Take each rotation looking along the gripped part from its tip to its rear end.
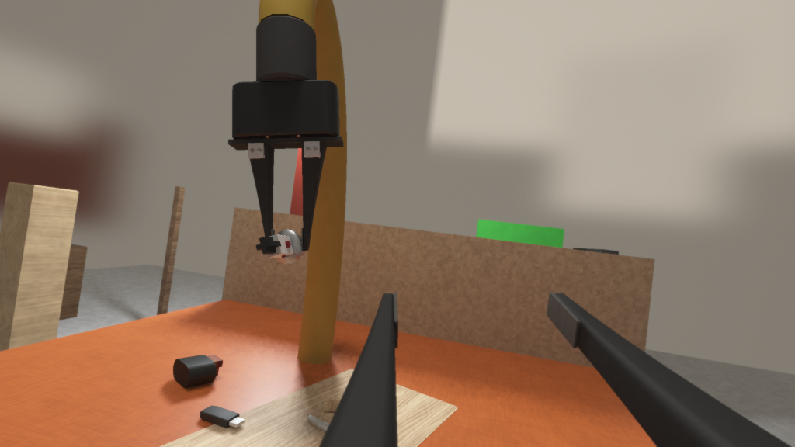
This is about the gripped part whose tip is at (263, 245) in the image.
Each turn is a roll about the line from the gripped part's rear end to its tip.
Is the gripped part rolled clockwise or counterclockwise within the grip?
Counterclockwise
